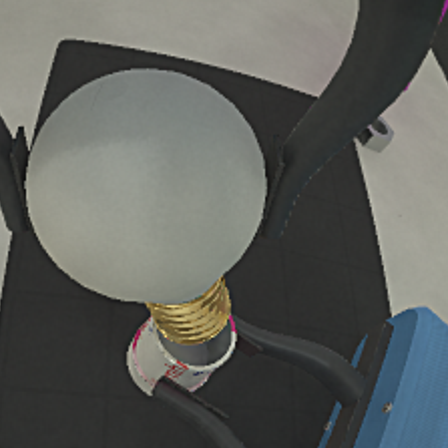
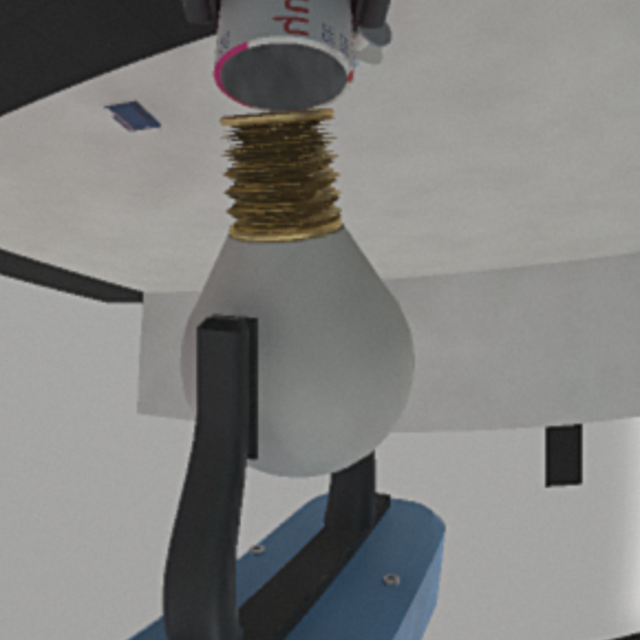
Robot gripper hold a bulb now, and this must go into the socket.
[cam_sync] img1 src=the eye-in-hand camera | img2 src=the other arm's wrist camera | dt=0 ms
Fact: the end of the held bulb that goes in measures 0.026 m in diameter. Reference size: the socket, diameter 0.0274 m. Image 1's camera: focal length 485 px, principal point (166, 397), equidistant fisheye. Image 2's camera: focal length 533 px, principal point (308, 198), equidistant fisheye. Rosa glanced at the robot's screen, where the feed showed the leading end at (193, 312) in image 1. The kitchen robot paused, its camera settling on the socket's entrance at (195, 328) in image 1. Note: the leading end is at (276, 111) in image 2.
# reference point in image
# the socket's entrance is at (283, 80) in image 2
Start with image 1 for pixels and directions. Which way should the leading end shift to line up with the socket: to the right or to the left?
right

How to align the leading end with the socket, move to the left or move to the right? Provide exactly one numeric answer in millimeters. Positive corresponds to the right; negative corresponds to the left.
2.6

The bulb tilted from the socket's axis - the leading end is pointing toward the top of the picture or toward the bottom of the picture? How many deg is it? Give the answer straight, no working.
down, 8°

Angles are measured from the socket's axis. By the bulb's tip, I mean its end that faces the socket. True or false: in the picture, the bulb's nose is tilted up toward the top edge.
False

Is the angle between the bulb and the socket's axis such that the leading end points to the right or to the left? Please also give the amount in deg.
right, 28°

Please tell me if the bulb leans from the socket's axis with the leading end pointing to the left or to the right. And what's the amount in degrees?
right, 28°

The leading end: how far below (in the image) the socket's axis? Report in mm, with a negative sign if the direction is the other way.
-3.0

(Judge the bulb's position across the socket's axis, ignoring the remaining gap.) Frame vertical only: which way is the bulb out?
Toward the top

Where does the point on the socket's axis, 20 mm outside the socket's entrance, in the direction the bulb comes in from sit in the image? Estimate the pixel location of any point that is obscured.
(215, 305)

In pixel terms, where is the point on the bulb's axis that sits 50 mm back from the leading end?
(155, 210)

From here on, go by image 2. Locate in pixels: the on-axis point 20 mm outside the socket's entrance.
(281, 165)

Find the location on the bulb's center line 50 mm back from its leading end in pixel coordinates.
(294, 328)

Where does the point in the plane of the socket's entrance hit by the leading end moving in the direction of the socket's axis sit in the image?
(277, 88)

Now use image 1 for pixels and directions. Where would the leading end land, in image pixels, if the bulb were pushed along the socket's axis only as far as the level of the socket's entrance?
(187, 319)

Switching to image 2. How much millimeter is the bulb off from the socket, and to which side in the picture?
1.3 mm to the left
